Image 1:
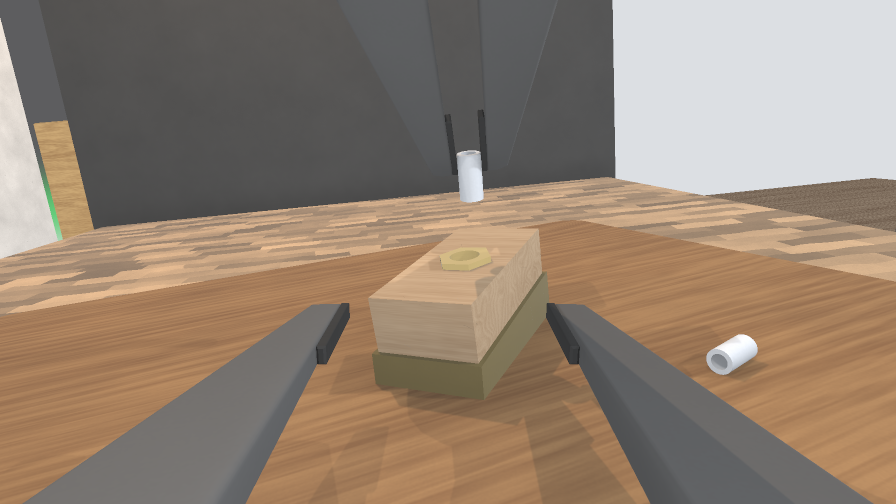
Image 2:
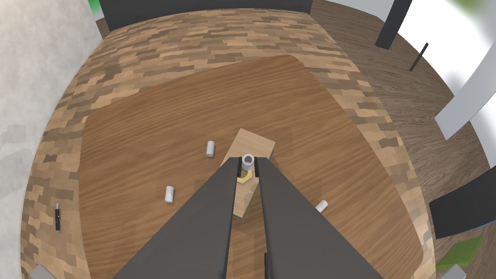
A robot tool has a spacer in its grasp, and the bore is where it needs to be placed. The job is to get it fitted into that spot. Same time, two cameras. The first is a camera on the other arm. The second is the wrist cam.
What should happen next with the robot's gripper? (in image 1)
Tilt the spacer's tail end 3 degrees left and 4 degrees away from the camera, pivoting on its tip. Shift the spacer 5.3 mm left. Then guide it straight in.
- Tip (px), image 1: [471, 198]
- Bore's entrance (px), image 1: [464, 255]
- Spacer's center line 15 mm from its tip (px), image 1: [468, 157]
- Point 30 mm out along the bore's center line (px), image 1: [454, 176]
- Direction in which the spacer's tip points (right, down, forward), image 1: [0.09, 0.92, 0.38]
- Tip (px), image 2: [247, 165]
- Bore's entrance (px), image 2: [241, 172]
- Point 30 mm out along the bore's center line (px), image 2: [239, 161]
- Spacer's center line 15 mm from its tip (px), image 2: [248, 160]
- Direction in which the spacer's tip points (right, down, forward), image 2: [-0.04, 0.37, 0.93]
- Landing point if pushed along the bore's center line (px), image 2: [247, 172]
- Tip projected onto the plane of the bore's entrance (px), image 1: [478, 254]

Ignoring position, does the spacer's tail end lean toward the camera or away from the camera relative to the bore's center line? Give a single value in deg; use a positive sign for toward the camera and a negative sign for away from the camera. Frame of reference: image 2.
5

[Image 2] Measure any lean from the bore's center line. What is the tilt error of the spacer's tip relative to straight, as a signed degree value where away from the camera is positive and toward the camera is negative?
+5°
